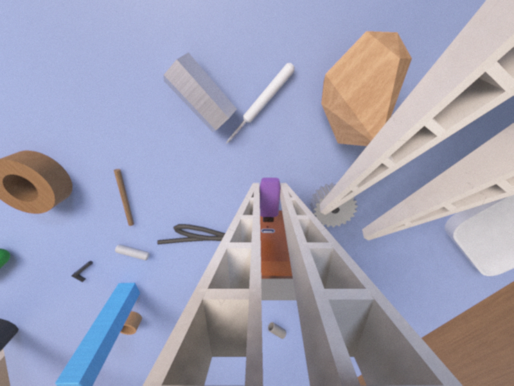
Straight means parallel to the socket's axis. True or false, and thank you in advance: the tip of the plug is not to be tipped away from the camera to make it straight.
True

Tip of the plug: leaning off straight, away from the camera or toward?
Away

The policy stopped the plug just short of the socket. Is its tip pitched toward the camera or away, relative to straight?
Its tip is pitched away from the camera.
